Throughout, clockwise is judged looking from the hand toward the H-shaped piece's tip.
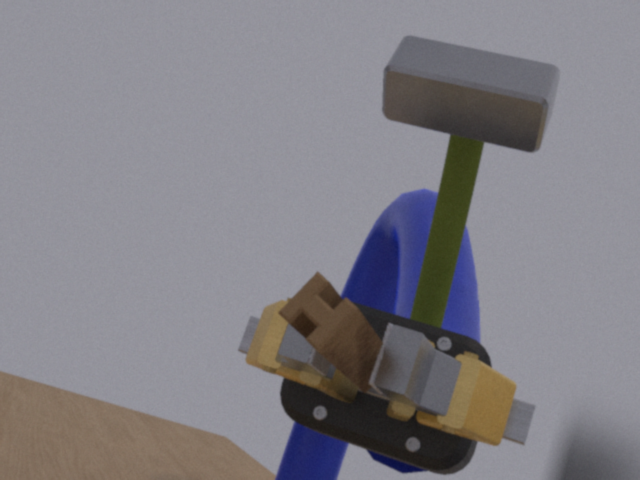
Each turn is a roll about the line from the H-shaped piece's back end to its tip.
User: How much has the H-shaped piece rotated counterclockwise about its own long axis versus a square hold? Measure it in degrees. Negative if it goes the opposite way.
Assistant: 25

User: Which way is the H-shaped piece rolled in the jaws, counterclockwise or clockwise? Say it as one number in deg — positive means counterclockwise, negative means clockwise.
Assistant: 25
